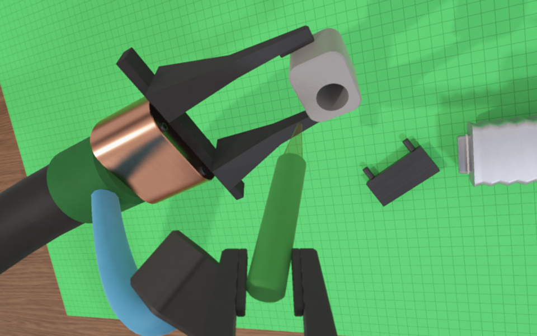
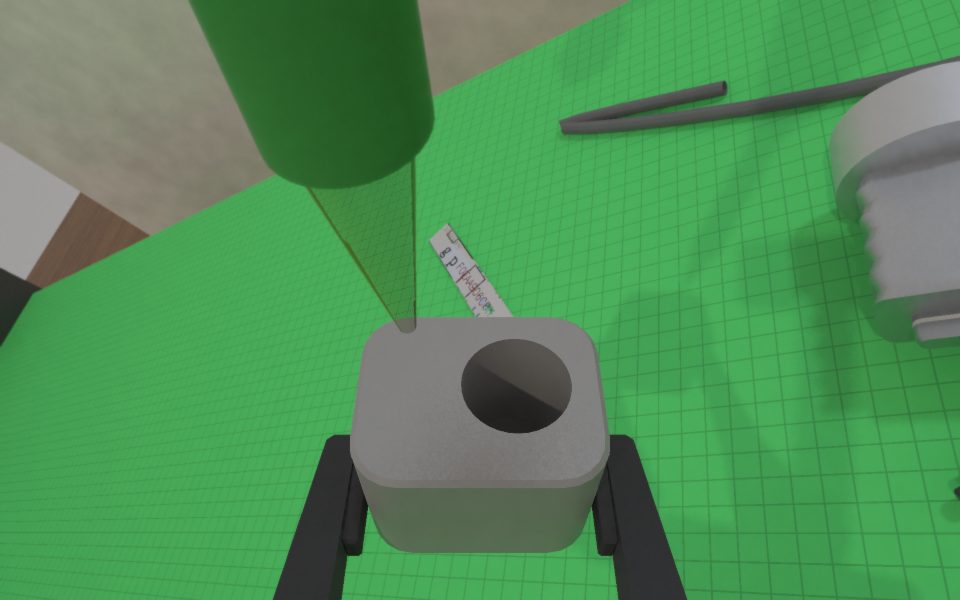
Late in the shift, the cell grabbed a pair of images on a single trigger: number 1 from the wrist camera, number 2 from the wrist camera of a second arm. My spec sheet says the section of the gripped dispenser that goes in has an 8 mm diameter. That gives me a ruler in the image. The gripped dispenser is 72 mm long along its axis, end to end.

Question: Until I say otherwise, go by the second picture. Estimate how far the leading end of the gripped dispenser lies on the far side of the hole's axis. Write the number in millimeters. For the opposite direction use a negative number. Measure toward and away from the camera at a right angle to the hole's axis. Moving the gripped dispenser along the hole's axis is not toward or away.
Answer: -10.9
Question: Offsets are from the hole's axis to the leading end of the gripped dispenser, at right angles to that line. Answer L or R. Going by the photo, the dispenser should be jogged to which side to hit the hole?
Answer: R
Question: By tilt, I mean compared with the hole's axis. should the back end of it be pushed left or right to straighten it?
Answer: right
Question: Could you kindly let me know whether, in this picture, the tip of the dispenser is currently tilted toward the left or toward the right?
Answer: The tip is tilted toward the right.
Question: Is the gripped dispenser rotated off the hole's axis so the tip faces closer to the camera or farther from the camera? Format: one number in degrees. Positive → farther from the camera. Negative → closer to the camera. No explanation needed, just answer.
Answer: 6
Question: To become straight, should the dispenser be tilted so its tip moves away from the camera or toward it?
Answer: It should be tilted so its tip moves toward the camera.
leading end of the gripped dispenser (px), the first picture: (299, 124)
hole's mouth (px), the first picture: (332, 97)
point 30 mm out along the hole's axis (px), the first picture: (337, 139)
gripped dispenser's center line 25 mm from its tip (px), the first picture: (290, 167)
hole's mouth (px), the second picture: (516, 383)
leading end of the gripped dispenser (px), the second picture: (407, 326)
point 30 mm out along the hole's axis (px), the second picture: (529, 217)
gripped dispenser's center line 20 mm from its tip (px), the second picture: (358, 162)
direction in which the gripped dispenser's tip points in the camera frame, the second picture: [0.06, 0.55, 0.83]
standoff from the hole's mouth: 27.2 mm
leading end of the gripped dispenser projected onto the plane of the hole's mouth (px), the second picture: (427, 461)
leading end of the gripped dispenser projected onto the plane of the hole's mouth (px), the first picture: (299, 87)
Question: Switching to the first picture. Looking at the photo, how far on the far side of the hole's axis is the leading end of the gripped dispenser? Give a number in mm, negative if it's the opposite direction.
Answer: -6.7
